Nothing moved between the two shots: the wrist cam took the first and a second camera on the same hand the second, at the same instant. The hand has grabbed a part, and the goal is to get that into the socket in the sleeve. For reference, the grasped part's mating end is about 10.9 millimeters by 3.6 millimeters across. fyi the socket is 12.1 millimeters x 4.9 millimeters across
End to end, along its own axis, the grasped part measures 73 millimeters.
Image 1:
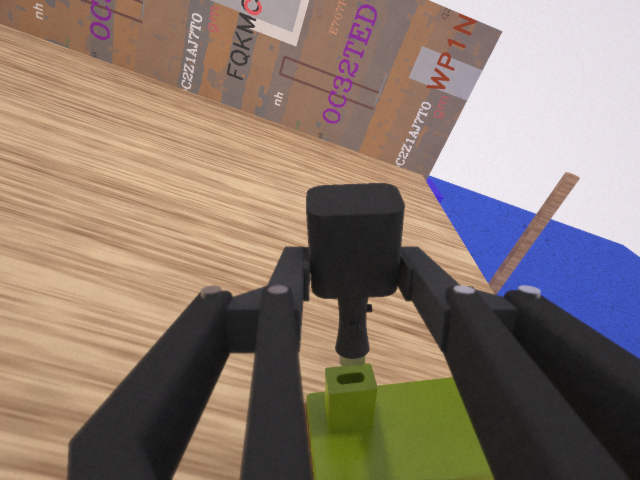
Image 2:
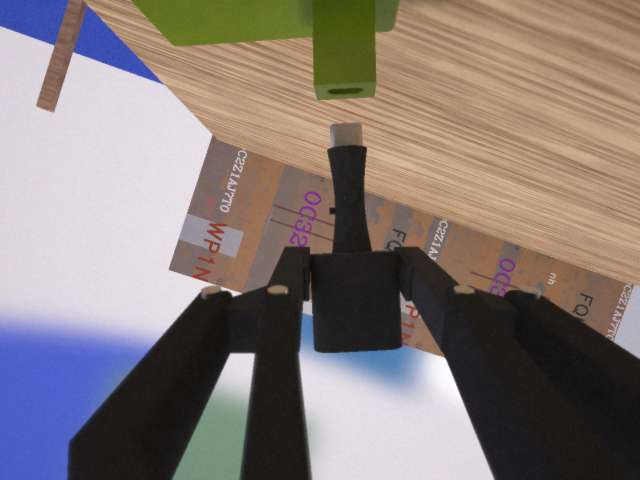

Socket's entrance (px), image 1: (350, 378)
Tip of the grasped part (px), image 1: (352, 362)
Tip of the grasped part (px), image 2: (345, 124)
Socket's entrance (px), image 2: (345, 91)
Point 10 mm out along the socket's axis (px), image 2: (345, 120)
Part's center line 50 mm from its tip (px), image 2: (353, 273)
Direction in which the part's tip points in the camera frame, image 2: [-0.05, -1.00, 0.01]
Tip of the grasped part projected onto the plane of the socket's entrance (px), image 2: (345, 89)
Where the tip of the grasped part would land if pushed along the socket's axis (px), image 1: (351, 381)
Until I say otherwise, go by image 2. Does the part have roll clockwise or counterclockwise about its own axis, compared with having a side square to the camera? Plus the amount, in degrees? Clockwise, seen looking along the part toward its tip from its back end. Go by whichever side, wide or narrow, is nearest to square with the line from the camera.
Clockwise, 6 degrees
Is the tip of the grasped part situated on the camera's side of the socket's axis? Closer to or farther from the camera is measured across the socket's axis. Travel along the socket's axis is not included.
Yes
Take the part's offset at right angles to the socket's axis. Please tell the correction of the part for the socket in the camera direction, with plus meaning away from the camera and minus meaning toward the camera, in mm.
+2 mm
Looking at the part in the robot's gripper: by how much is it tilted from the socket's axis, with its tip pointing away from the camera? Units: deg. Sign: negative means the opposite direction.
0
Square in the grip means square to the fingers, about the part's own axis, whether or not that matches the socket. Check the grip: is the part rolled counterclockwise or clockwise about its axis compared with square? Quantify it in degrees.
0 degrees
